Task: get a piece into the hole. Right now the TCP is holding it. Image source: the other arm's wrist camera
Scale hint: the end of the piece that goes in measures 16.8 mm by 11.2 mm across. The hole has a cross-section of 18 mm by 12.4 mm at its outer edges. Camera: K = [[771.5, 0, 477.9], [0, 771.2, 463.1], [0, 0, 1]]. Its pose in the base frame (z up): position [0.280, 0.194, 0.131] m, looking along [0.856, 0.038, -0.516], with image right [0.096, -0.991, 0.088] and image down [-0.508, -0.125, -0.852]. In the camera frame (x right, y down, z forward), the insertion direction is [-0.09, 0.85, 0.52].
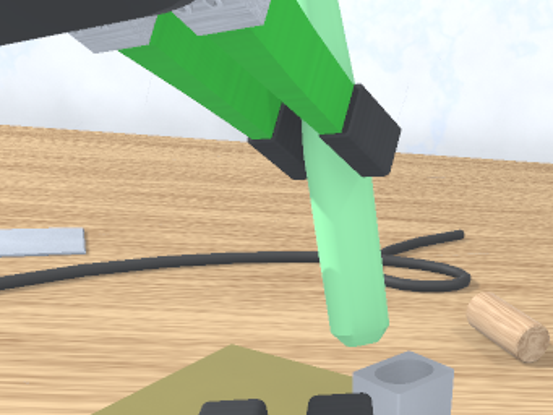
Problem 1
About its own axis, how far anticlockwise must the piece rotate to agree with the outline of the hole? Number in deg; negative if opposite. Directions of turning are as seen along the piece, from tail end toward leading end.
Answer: 20
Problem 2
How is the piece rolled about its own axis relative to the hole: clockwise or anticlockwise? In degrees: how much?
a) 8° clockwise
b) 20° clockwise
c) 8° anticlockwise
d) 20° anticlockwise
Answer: b
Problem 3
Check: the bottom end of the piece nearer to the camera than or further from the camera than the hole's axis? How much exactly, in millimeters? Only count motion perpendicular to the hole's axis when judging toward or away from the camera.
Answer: further, 11.1 mm
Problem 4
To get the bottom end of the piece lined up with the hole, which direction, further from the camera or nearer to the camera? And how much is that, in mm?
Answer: nearer, 11.1 mm
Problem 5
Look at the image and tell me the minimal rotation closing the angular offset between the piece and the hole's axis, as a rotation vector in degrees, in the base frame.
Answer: [10, -6, 0]
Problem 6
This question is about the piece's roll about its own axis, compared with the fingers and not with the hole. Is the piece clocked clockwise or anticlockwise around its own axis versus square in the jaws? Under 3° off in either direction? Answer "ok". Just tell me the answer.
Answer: clockwise
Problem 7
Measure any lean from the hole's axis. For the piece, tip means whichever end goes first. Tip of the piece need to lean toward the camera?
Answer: No
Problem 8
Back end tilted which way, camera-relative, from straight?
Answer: Away from the camera.
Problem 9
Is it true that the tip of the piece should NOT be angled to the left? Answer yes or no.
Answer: no
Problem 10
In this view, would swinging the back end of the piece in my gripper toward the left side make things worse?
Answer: Yes
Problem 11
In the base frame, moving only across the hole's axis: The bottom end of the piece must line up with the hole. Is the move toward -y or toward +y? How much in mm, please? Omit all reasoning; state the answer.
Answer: -y, 13.7 mm
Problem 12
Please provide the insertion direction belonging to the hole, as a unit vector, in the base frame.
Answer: [0.00, 0.00, -1.00]
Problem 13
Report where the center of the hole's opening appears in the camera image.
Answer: (404,371)
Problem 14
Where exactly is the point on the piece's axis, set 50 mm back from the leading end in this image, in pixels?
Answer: (336,151)
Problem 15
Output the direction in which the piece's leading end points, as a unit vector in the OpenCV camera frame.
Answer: [0.07, 0.91, 0.41]
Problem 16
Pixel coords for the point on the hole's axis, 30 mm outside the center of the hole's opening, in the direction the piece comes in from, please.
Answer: (408,263)
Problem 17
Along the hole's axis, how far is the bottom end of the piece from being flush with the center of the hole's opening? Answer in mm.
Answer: 3.3 mm
